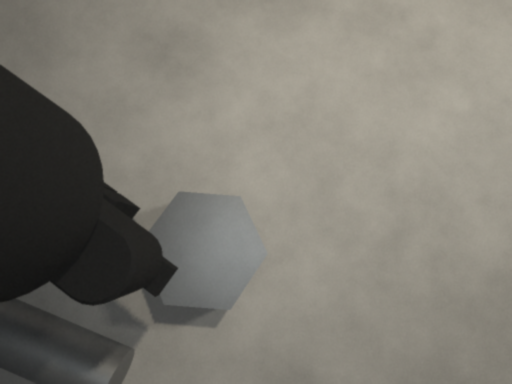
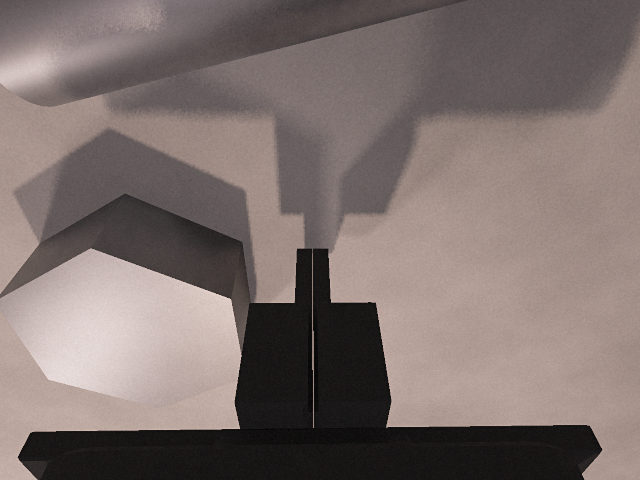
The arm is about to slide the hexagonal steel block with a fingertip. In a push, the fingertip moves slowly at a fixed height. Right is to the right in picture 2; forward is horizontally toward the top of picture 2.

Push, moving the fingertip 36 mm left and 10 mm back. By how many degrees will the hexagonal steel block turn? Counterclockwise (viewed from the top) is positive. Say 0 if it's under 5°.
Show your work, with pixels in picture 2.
The push goes from (312, 272) to (205, 295).
In picture 2, it goes mostly left.
The center of mass is at (144, 311). Projected to the push's height, it's at (145, 307).
The push's line passes through the center of mass.
Pushing left, through the center of mass, slides it with almost no turn.
Answer: 0
